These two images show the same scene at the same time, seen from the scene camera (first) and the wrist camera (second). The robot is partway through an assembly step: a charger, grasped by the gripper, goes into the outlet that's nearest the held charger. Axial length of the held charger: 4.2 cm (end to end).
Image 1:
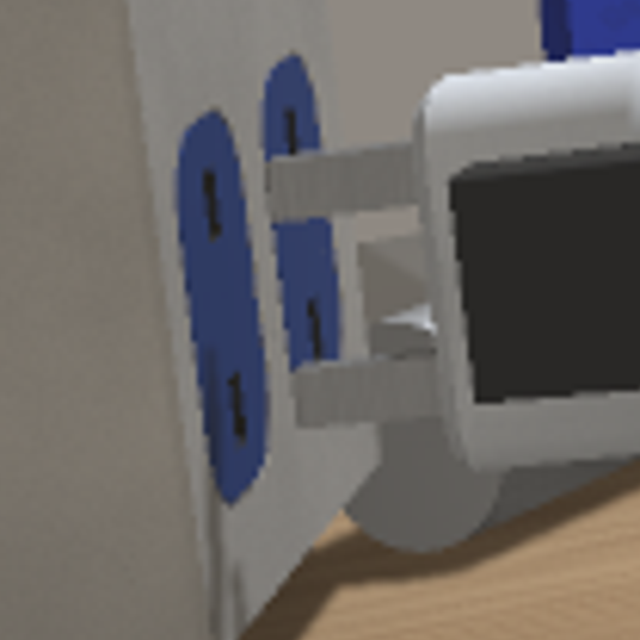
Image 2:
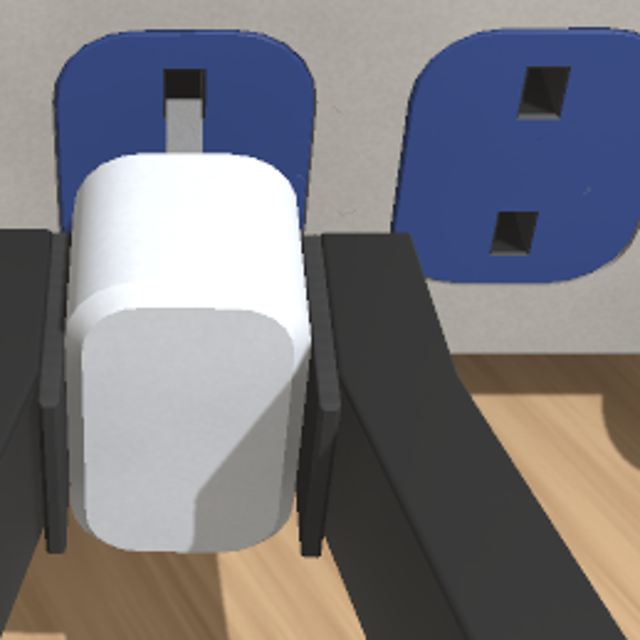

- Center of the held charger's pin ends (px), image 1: [283, 294]
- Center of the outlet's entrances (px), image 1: [225, 308]
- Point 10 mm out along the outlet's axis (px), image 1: [316, 298]
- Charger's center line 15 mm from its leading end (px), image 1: [421, 278]
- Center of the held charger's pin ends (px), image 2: [181, 194]
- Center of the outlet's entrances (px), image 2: [182, 167]
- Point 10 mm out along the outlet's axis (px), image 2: [184, 216]
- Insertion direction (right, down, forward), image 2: [0.02, -0.69, 0.73]
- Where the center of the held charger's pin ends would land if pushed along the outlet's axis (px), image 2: [180, 162]
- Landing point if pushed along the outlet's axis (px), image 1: [223, 300]
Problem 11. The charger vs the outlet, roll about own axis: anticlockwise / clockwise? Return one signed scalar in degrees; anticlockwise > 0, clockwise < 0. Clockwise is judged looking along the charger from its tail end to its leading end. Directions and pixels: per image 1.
-1
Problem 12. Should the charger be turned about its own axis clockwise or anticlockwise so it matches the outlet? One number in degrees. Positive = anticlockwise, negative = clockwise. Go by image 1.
1
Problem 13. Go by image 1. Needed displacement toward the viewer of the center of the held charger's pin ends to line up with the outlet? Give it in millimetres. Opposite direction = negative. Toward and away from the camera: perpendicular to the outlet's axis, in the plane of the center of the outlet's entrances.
-0.5
